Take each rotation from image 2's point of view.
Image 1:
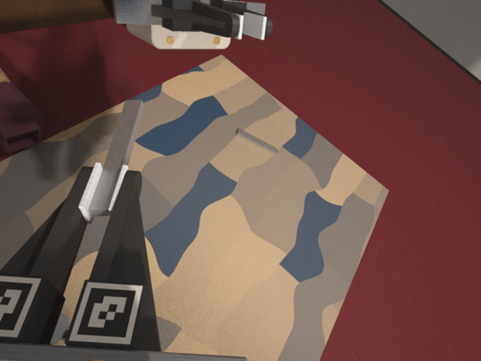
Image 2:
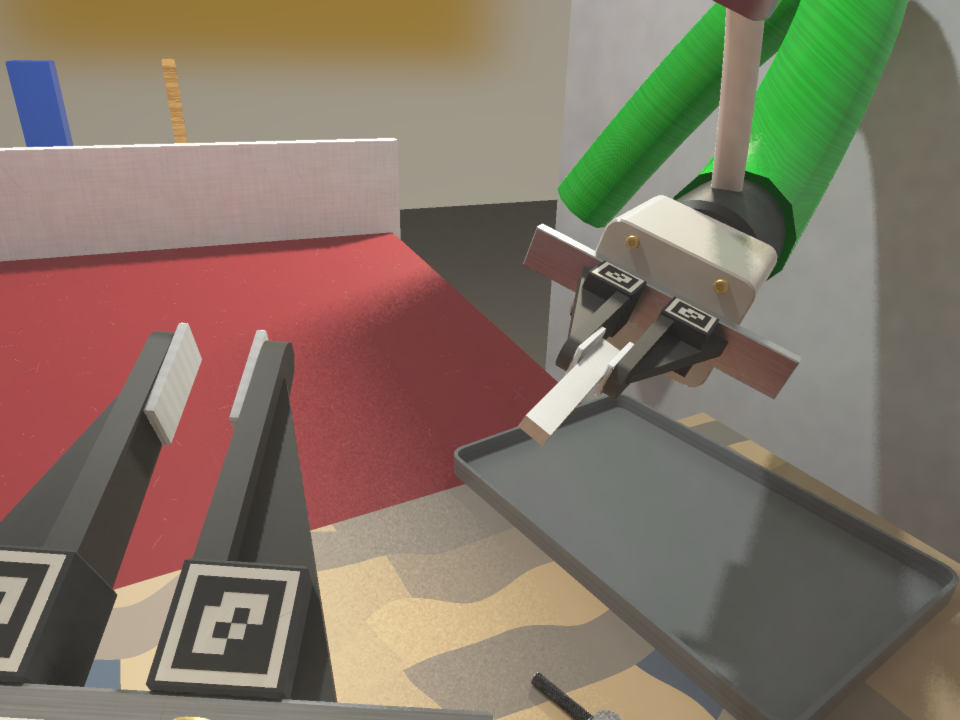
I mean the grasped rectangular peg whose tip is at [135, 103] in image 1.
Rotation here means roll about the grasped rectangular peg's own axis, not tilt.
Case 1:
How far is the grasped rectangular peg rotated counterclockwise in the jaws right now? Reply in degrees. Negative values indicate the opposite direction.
-10
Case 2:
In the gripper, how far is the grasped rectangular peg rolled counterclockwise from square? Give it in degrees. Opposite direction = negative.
-10
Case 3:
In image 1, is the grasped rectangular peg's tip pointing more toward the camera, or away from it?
Away
